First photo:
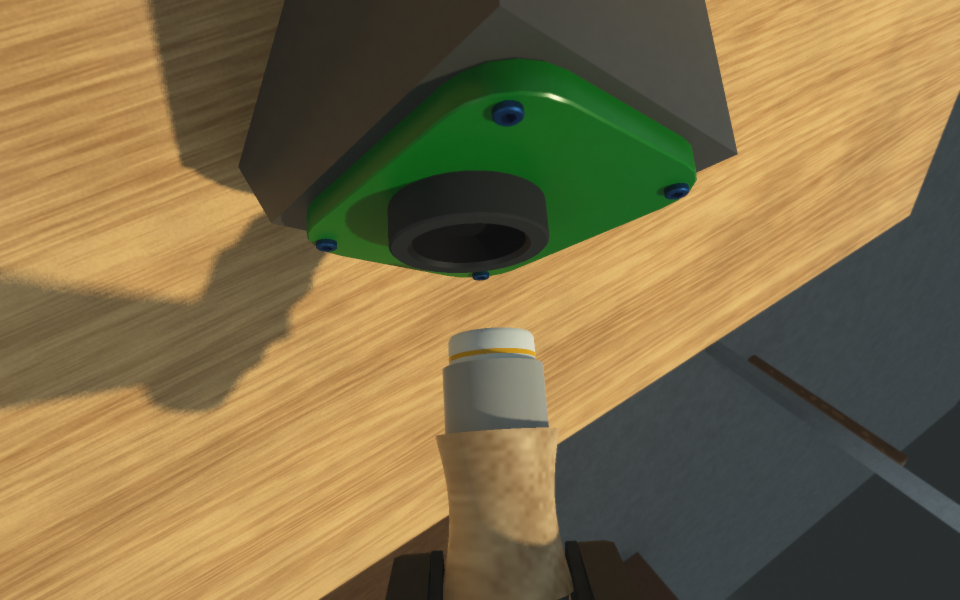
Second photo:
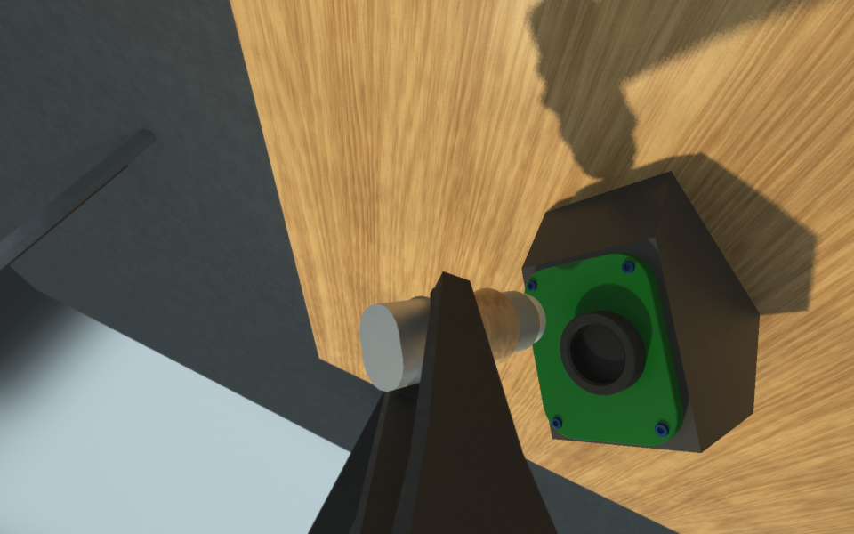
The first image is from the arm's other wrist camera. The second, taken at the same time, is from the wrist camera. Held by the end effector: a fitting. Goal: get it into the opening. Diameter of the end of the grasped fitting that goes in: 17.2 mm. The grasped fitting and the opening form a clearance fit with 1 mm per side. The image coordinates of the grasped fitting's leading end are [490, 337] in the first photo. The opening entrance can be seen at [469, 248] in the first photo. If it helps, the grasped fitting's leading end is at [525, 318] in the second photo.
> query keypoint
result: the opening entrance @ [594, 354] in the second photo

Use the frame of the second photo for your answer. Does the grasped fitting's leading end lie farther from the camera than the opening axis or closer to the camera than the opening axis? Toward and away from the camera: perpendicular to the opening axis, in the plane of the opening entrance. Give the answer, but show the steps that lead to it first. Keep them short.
The second photo: tip at [525, 318], opening at [594, 354]
The first photo: tip at [490, 337], opening at [469, 248]
Let g be the gap along the axis, d the offset away from the second photo's camera, and s the offset downward in the second photo
s ≈ -16.5 mm
In the second photo it looks 17.0 mm out along the axis: 0.54 g + 0.84 d + 0.08 s = 17.0
In the first photo it looks 18.1 mm out along the axis: 0.93 g + 0.2 d - 0.3 s = 18.1
Solving: g = 11.0 mm, d = 14.8 mm
Final answer: farther
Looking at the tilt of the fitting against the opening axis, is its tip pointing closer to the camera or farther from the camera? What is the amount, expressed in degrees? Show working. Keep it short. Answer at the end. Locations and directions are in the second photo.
Tip at [525, 318]
50 mm back along its center line: [412, 341]
If it were straight, that would be at [410, 339]
The difference has a component of 1.5 px closer to the camera
At about 2.29 px/mm, that's 1.5 / 2.29 = 0.7 mm
Its rear end leans asin(0.7 / 50) = 1° that way, so its tip points farther from the camera
Final answer: farther, 1 deg
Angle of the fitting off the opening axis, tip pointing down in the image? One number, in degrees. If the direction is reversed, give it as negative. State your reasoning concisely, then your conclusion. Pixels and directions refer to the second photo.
Tip at [525, 318]
50 mm back along its center line: [412, 341]
If it were straight, that would be at [410, 339]
The difference has a component of 1.7 px down in the image
At about 3.72 px/mm, that's 1.7 / 3.72 = 0.5 mm
Its rear end leans asin(0.5 / 50) = 1° that way, so its tip points up in the image
Final answer: -1
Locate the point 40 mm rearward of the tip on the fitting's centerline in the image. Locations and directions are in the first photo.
[505, 552]
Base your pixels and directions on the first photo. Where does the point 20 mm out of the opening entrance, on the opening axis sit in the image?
[477, 366]
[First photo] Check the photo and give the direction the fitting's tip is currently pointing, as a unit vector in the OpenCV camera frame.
[-0.06, -0.96, 0.28]
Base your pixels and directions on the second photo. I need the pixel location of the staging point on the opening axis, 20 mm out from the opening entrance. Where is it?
[559, 365]
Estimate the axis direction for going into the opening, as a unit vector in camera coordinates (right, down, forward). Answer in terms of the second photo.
[0.76, -0.05, 0.65]
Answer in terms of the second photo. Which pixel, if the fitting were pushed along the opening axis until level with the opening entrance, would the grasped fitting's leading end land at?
[545, 314]
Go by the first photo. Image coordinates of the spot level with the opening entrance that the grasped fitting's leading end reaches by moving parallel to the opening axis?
[486, 284]
